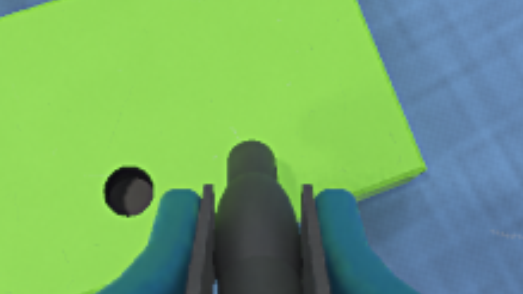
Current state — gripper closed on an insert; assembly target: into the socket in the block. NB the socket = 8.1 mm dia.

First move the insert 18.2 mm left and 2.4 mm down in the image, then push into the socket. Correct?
Not yet. Swing the insert's top 34° up in the image, pivoting on its lower end. Then make that move, and guide it straight in.
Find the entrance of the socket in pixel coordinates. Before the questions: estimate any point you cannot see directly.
(128, 191)
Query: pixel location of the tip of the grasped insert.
(251, 159)
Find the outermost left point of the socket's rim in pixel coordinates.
(103, 190)
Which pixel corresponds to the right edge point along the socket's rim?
(154, 191)
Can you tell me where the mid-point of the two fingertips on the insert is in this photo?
(257, 232)
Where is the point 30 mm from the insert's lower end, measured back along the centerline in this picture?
(258, 268)
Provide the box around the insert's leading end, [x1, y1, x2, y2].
[230, 140, 271, 178]
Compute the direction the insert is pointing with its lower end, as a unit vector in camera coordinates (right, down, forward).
[-0.04, -0.27, 0.96]
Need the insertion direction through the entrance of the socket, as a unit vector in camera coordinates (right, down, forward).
[-0.08, 0.31, 0.95]
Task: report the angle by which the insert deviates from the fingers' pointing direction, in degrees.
8°
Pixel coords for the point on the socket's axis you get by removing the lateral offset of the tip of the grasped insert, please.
(124, 175)
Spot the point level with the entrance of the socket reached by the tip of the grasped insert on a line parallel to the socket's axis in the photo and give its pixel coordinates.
(243, 177)
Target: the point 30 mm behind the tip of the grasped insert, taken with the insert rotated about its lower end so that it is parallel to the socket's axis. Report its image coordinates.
(269, 117)
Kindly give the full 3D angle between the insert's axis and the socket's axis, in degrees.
34°
